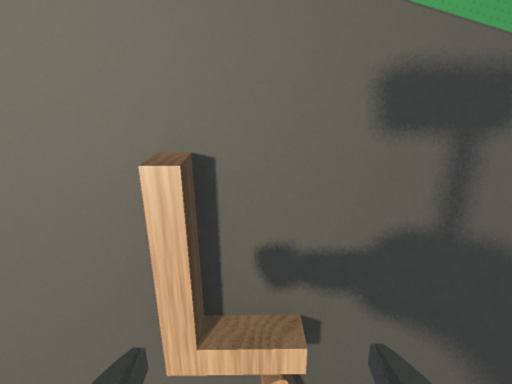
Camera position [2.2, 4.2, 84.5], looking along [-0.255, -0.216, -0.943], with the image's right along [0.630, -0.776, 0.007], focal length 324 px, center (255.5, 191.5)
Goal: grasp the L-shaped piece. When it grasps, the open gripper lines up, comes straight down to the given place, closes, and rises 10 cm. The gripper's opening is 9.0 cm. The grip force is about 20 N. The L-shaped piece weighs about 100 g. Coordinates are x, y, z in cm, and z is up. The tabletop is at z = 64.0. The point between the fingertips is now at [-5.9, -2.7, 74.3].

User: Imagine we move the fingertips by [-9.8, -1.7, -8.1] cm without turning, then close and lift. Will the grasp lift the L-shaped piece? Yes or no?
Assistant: No
